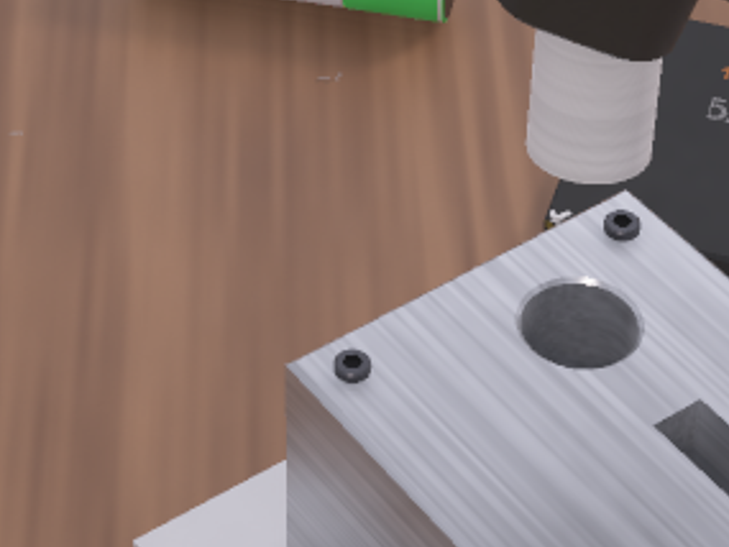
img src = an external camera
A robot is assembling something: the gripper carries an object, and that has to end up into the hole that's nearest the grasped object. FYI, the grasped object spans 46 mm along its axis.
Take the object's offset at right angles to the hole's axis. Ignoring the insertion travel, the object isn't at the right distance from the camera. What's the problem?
It's too close to the camera.
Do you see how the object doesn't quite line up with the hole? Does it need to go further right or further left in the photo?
It needs to go further right.
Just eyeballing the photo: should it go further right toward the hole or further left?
It should go further right.
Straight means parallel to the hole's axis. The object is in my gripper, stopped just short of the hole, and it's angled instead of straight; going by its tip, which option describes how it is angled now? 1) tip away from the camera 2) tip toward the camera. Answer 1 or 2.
2
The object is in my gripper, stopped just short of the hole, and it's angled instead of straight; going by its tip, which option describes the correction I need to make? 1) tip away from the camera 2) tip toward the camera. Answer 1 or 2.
1
